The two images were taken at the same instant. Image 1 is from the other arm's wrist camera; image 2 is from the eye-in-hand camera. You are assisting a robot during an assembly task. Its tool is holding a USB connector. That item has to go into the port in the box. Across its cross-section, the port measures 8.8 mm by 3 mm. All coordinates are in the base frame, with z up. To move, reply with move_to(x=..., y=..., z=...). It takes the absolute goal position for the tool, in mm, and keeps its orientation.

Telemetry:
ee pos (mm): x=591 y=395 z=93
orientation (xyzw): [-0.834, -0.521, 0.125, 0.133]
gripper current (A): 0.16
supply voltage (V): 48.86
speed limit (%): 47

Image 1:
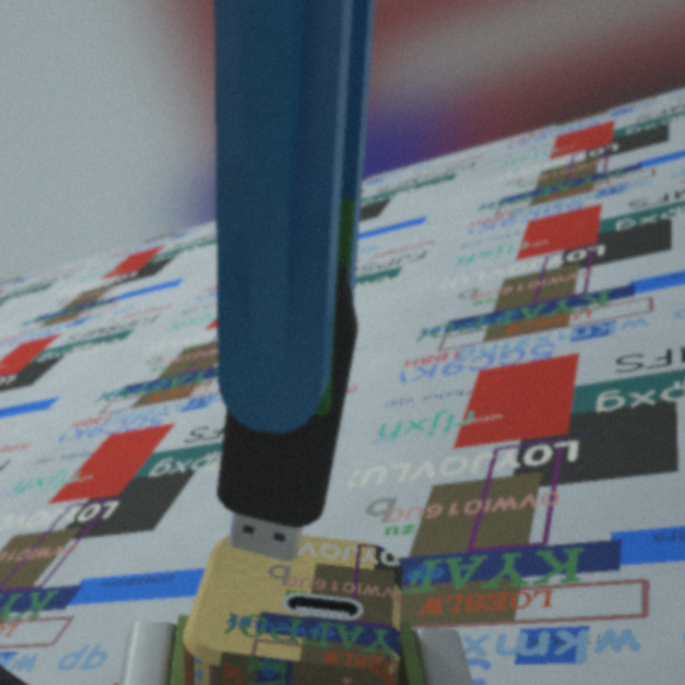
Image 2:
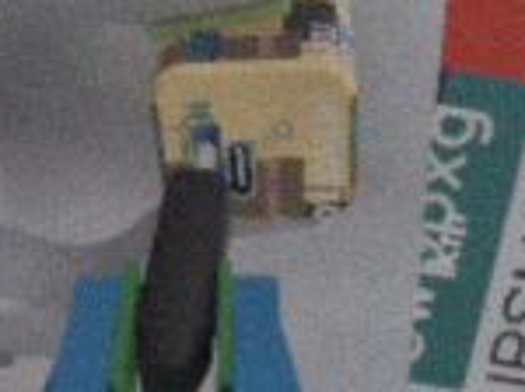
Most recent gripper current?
0.16 A
